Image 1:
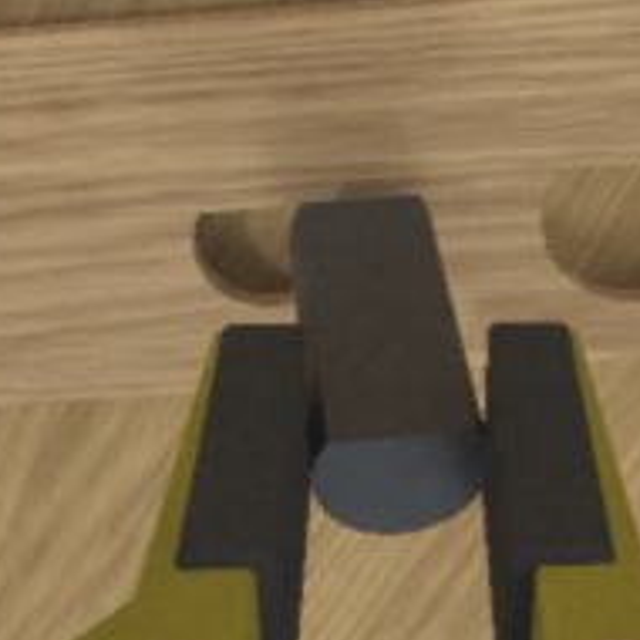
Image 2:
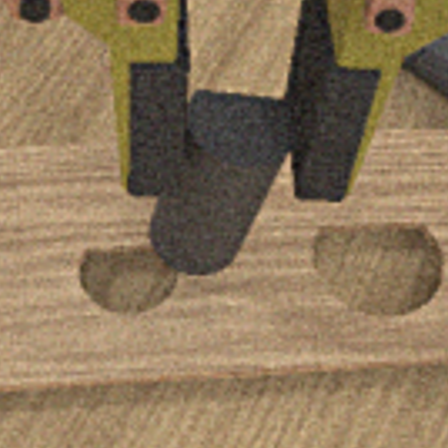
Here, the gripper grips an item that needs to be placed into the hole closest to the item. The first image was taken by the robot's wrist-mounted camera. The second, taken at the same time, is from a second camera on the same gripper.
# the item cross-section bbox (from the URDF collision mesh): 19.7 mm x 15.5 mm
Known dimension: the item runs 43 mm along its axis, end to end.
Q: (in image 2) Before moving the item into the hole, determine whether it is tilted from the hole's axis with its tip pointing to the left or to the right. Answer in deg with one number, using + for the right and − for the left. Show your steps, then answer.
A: Tip at x=195, y=233
30 mm back along its center line: x=226, y=159
If it were straight, that would be at x=205, y=145
The difference has a component of 21.6 px to the right
At about 5.4 px/mm, that's 21.6 / 5.4 = 4.0 mm
Its tail end leans asin(4.0 / 30) = 8° that way, so its tip points to the left
Final answer: -8
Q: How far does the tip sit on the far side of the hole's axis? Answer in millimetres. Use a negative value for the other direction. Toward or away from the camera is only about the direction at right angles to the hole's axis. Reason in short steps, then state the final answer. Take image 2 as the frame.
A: Image 2: tip at x=195, y=233, hole at x=128, y=270
Image 1: tip at x=360, y=232, hole at x=265, y=245
Let g be the gap along the axis, d the offset away from image 2's camera, and s the offset to the right in image 2
s ≈ 13.5 mm
In image 2 it looks 8.0 mm out along the axis: 0.52 g + 0.85 d - 0.05 s = 8.0
In image 1 it looks -3.9 mm out along the axis: 0.55 g - 0.83 d - 0.1 s = -3.9
Solving: g = 5.6 mm, d = 6.8 mm
Final answer: 6.8
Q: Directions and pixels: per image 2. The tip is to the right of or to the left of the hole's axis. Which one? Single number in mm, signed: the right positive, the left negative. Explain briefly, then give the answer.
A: Tip at x=195, y=233, hole at x=128, y=270
Gap along the axis ≈ 5.7 mm
Pushed straight in, it lands at x=193, y=248
Its miss has a component of 63.6 px to the right
Scale that way ≈ 4.72 px/mm
Offset = 63.6 / 4.72 = 13.5 mm
Final answer: 13.5
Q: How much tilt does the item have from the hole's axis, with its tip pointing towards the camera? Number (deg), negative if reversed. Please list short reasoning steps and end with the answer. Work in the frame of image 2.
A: If it were straight, the item would be seen about 34° from end-on
It's seen about 30° from end-on
Its tail end leans 34 - 30 = 4° nearer to the camera, so its tip points further from the camera
Final answer: -4
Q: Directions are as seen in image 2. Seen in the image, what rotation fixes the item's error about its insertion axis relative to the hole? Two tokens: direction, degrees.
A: anticlockwise 5
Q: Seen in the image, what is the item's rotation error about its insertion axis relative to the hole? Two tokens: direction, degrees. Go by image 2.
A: clockwise 5
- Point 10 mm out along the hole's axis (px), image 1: x=258, y=285
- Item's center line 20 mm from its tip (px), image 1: x=377, y=329
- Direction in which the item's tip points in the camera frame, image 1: [-0.16, -0.52, 0.84]
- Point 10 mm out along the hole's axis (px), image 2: x=128, y=244
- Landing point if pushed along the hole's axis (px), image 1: x=361, y=210
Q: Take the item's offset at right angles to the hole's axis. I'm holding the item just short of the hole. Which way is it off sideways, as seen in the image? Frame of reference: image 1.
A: Right.
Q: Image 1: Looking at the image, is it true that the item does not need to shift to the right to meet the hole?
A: Yes
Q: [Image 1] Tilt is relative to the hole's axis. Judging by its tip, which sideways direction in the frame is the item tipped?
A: Left
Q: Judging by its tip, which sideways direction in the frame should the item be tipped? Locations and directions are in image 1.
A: Right
